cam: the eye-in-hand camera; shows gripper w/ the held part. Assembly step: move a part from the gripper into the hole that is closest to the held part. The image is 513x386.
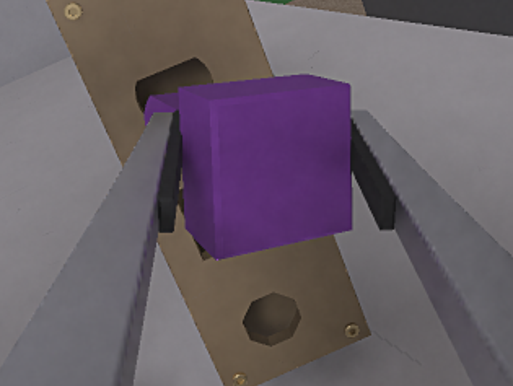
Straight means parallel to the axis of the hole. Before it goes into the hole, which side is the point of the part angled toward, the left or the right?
It's angled toward the left.

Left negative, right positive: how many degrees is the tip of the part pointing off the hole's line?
-16°

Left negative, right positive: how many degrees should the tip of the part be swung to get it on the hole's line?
16°

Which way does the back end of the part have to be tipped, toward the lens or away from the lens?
Away from the lens

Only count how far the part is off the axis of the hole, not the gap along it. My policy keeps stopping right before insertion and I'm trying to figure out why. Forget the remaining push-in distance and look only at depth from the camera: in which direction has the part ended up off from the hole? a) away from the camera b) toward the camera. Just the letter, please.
a

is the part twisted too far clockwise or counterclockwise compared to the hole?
clockwise

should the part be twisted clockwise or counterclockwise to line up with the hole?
counterclockwise

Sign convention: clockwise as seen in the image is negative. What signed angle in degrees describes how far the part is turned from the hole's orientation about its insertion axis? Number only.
-20
